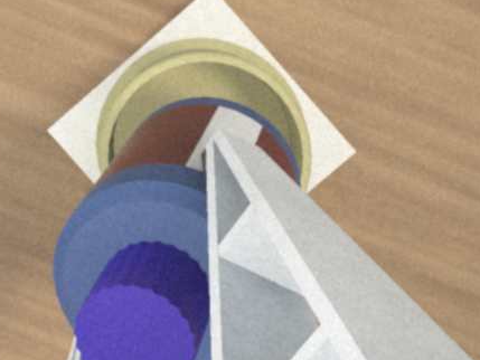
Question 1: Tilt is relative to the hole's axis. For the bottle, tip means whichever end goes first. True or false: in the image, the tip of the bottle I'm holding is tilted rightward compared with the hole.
True

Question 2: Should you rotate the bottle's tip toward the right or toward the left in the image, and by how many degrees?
Toward the left, 12.7°

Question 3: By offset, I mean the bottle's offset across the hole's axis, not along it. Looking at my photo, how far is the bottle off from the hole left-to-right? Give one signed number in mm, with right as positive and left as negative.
+1 mm

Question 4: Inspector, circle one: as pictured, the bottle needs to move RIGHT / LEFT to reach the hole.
Left

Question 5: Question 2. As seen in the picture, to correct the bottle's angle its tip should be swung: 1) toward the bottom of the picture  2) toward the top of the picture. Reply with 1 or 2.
1

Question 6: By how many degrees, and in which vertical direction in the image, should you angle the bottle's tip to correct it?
13.0° down

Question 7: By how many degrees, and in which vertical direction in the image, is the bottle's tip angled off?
13.0° up

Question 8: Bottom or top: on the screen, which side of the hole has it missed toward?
bottom

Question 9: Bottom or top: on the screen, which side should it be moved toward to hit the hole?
top
